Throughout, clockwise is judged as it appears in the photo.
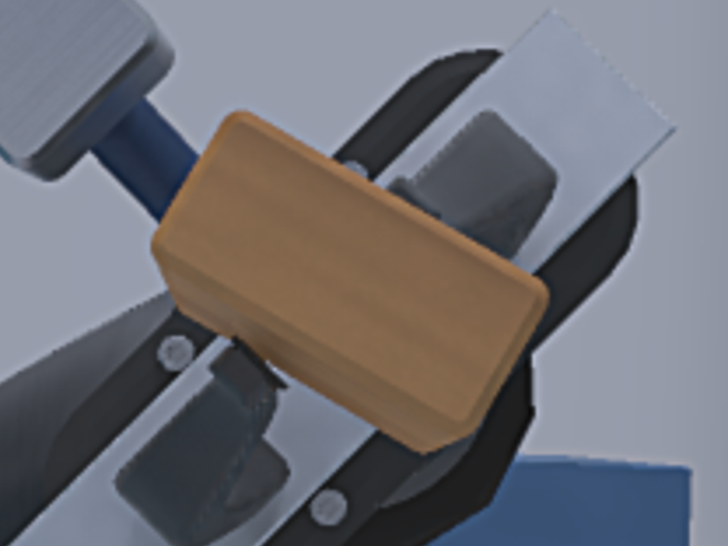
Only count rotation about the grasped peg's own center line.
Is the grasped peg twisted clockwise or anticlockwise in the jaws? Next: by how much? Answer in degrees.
Anticlockwise, 15°
